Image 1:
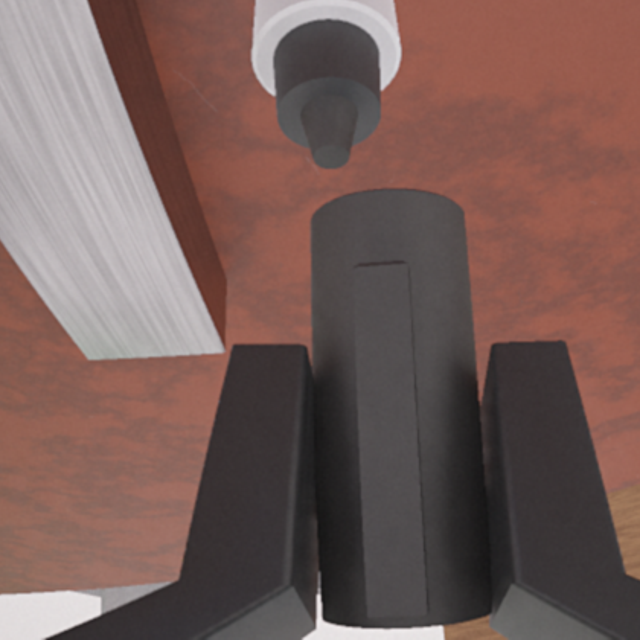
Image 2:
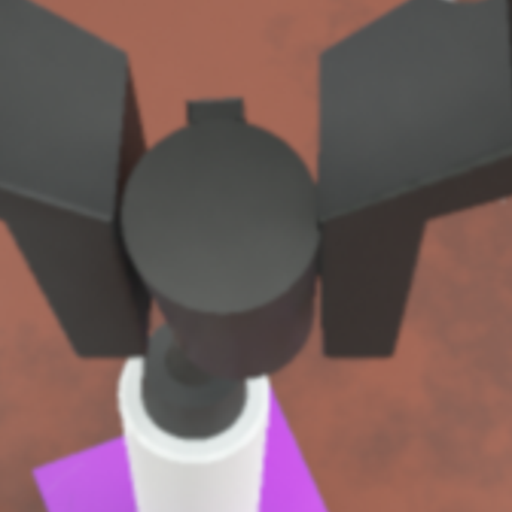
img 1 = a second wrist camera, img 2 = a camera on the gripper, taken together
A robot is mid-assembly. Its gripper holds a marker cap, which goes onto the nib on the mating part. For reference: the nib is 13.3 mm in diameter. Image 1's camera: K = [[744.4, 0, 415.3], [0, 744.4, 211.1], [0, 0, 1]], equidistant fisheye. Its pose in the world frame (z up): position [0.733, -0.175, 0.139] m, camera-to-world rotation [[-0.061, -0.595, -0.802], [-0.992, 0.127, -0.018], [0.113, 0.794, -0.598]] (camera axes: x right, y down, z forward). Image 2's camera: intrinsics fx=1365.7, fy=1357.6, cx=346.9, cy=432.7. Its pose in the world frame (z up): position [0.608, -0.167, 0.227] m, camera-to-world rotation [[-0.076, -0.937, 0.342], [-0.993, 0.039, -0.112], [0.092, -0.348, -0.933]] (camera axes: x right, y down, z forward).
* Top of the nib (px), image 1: x=331, y=157
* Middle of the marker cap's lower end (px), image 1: x=387, y=218
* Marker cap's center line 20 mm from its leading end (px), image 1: x=396, y=415
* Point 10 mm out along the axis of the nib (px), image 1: x=335, y=232
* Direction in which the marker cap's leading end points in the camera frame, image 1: [-0.05, -0.92, 0.38]
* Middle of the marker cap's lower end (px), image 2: x=241, y=308
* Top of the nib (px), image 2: x=192, y=338
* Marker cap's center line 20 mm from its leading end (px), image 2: x=233, y=268
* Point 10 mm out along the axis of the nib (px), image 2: x=191, y=299
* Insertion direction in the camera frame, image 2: [-0.09, 0.35, 0.93]
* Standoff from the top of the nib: 8.7 mm
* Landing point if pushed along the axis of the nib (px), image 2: x=240, y=341
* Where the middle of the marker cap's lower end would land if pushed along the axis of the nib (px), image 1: x=380, y=155
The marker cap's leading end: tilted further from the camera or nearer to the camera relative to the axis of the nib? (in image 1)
Nearer
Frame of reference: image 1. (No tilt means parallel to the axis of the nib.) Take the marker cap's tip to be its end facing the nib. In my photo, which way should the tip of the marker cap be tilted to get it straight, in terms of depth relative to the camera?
Away from the camera
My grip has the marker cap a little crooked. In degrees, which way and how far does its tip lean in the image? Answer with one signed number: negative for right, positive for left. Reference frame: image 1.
-3.1°
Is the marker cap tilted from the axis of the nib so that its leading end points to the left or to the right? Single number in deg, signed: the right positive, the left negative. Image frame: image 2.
3.4
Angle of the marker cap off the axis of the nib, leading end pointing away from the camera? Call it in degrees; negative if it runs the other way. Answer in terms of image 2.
14.7
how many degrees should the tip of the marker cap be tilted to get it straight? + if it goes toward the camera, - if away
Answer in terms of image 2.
+14.7°
